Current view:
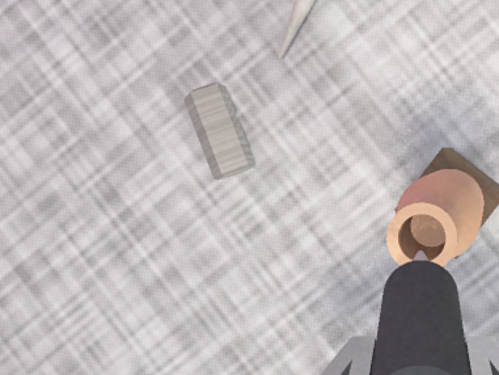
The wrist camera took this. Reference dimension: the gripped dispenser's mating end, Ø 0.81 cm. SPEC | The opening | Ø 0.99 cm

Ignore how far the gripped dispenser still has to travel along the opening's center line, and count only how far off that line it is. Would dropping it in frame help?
No
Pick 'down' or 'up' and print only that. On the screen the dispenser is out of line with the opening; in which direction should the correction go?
up
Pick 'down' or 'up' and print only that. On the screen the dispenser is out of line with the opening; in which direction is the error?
down
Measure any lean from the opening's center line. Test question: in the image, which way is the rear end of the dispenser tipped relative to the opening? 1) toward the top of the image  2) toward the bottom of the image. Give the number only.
2
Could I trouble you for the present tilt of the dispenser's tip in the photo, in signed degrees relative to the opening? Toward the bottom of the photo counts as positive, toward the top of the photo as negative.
-7.2°
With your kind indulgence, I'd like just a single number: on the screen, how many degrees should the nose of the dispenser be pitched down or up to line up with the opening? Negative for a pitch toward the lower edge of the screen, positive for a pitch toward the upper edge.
-7.2°
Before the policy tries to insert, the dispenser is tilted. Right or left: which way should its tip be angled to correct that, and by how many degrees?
Right, 4.5 degrees
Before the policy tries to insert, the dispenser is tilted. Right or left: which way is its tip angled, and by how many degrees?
Left, 4.5 degrees
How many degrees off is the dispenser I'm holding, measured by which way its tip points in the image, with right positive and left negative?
-4.5°
